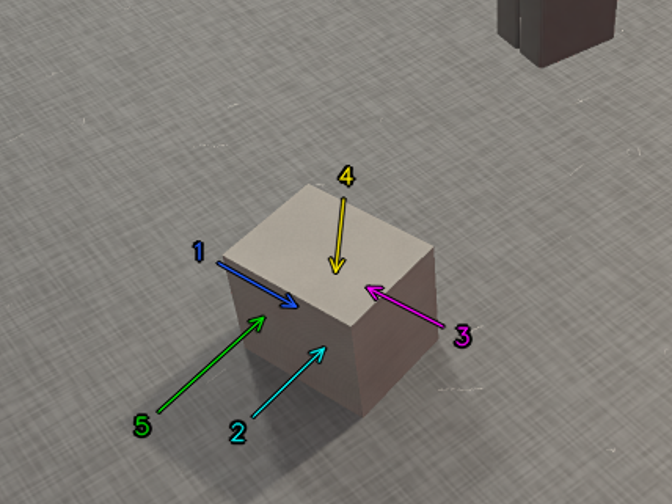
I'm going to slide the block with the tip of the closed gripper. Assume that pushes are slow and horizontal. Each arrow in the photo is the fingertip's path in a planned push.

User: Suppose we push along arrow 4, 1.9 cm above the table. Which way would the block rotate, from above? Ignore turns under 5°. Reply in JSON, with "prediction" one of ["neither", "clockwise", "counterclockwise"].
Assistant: {"prediction": "counterclockwise"}
